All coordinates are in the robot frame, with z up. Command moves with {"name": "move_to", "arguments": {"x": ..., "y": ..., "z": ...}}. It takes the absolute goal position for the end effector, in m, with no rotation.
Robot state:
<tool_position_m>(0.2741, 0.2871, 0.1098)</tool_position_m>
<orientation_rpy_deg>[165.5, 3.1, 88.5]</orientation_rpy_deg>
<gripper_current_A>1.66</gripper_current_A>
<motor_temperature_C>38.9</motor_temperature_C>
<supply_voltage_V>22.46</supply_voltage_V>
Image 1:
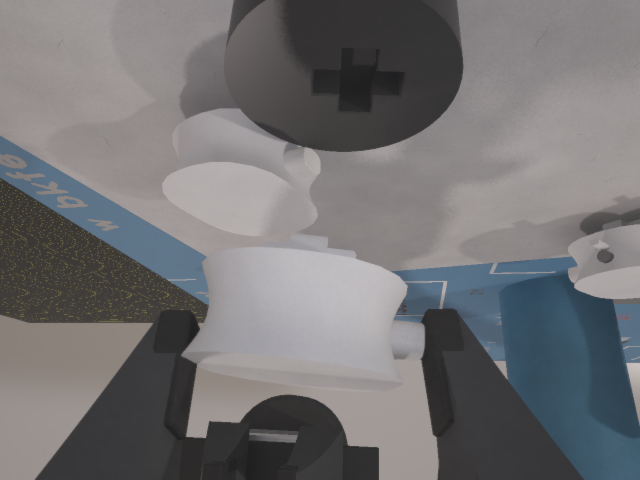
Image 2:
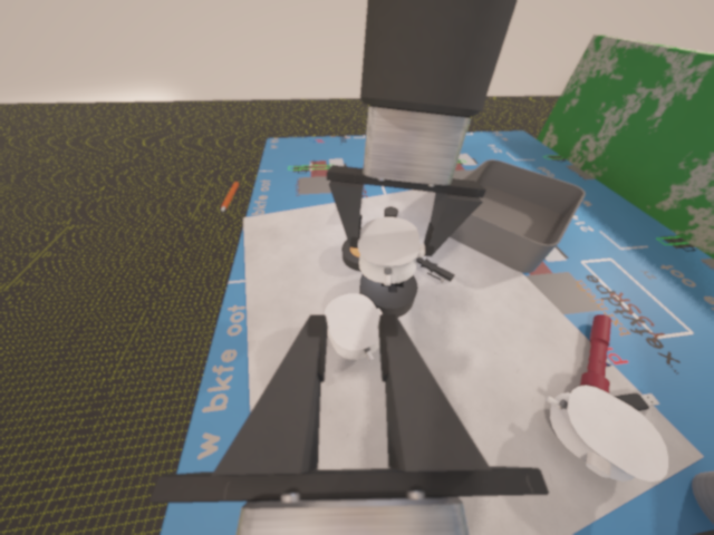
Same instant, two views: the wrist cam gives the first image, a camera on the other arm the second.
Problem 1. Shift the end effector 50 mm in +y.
{"name": "move_to", "arguments": {"x": 0.2741, "y": 0.3371, "z": 0.1098}}
